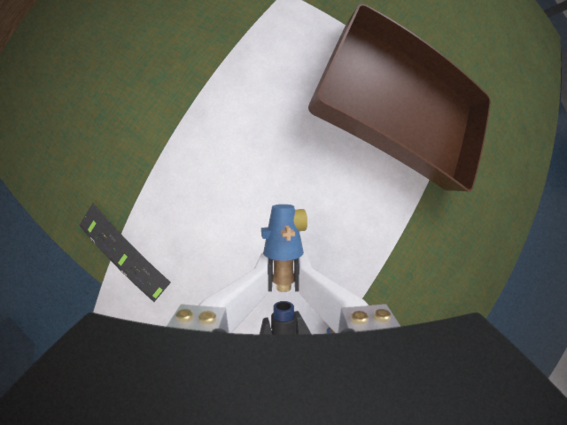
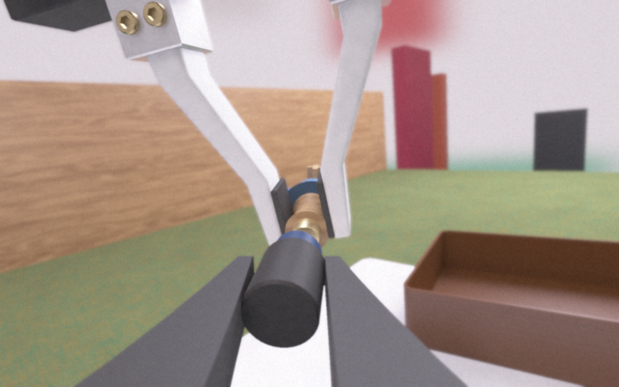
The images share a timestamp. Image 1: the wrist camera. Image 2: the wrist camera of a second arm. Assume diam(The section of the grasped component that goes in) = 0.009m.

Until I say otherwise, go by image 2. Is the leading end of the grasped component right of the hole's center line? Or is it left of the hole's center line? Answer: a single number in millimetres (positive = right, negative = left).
1.0

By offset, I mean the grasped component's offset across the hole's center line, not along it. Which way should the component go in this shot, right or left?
It should go left.

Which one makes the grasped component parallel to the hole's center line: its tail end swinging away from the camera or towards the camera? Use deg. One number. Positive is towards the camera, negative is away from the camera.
0

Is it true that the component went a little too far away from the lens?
Yes
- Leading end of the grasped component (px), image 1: [283, 288]
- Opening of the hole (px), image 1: [283, 306]
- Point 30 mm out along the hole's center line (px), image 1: [283, 261]
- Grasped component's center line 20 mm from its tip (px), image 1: [283, 258]
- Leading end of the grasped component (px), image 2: [304, 240]
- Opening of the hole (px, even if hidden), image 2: [297, 252]
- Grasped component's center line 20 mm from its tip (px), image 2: [311, 215]
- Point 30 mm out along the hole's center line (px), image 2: [309, 211]
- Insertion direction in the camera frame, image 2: [-0.10, 0.31, -0.94]
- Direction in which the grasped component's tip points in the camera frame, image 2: [-0.10, 0.31, -0.94]
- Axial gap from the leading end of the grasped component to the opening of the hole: 11.2 mm
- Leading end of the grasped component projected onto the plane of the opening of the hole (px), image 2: [299, 259]
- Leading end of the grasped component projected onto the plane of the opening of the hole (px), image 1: [283, 304]
